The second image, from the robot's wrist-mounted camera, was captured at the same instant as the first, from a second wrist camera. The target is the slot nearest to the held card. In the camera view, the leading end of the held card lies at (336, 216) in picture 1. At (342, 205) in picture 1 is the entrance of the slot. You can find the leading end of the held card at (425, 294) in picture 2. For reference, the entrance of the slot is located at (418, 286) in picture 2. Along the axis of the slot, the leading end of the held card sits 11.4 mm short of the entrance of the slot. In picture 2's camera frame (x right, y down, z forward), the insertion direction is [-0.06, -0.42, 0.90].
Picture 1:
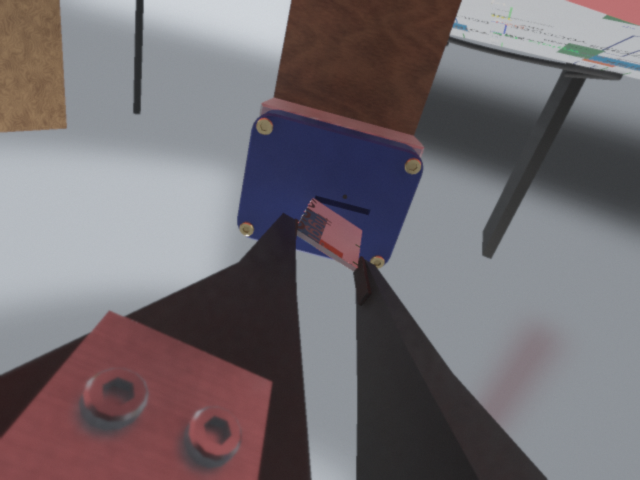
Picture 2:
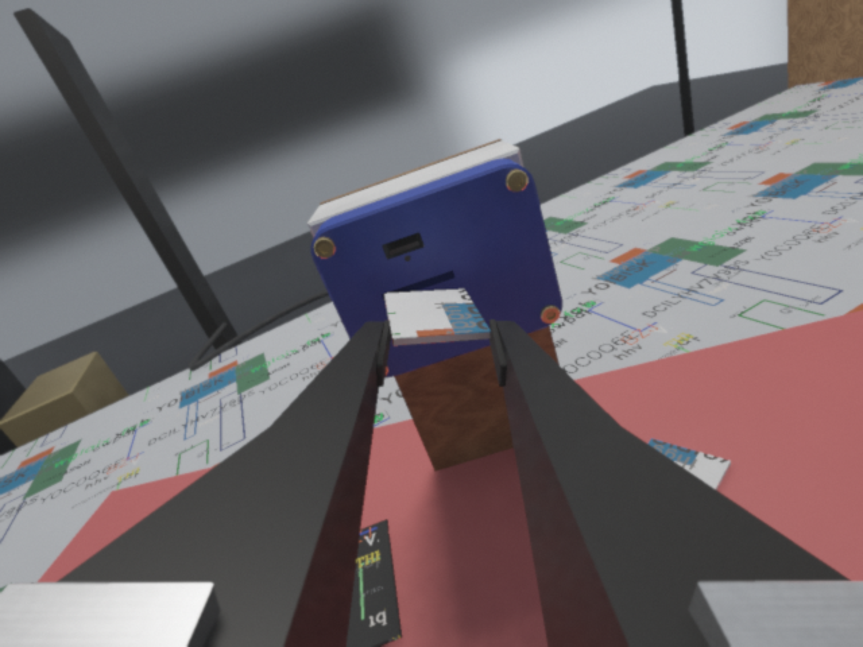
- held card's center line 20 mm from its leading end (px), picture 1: (329, 235)
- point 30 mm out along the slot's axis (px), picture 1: (341, 234)
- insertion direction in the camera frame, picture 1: [0.07, -0.43, 0.90]
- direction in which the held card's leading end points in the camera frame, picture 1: [0.15, -0.41, 0.90]
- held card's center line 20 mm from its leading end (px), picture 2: (435, 319)
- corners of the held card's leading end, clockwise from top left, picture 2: (384, 293), (464, 288), (464, 295), (385, 300)
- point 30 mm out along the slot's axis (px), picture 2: (422, 325)
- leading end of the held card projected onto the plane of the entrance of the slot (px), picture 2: (423, 281)
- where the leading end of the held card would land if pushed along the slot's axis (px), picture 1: (336, 206)
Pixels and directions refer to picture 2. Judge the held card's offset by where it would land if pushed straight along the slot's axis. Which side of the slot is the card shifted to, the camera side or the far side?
The camera side, 1.4 mm.
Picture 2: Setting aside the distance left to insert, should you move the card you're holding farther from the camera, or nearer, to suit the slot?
Farther
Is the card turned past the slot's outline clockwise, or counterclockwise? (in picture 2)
clockwise
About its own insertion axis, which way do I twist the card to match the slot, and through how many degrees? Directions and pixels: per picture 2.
Counterclockwise, through 18 degrees.
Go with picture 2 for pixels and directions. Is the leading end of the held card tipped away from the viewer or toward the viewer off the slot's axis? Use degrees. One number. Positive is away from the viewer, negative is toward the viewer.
1
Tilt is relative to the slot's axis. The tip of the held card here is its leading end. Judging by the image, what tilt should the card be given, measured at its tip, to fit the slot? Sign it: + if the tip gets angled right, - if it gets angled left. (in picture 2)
5°
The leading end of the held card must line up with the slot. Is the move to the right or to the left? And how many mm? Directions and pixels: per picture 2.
1.8 mm left
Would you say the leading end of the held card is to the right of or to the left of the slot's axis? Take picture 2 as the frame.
right
